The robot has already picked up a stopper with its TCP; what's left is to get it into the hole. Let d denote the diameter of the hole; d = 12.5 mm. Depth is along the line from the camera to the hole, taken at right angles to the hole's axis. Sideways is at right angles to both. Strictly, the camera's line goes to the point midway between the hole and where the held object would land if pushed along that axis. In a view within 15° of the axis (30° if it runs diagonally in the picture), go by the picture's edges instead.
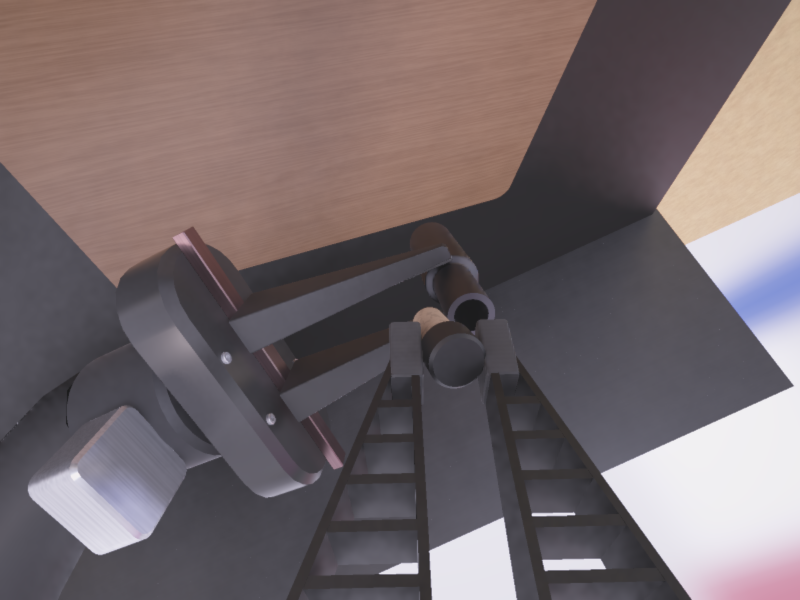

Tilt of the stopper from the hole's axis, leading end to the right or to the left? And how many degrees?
Left, 8°
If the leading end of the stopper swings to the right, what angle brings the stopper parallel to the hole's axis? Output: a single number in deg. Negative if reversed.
8
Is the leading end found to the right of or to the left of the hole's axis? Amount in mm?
Left, 14.7 mm
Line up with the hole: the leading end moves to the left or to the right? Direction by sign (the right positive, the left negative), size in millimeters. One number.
14.7
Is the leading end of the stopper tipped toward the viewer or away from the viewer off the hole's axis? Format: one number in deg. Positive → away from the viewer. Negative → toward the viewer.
1
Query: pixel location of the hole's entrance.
(471, 315)
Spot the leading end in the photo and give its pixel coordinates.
(428, 322)
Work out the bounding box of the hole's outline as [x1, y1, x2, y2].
[454, 299, 488, 331]
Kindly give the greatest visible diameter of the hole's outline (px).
35 px
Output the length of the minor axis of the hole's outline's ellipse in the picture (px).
31 px
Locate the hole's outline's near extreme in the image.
(465, 300)
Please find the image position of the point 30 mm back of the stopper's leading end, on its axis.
(455, 358)
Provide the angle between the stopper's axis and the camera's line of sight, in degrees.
25°
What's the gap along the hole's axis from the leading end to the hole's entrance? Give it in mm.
3.0 mm
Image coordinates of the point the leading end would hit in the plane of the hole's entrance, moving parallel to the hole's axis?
(427, 319)
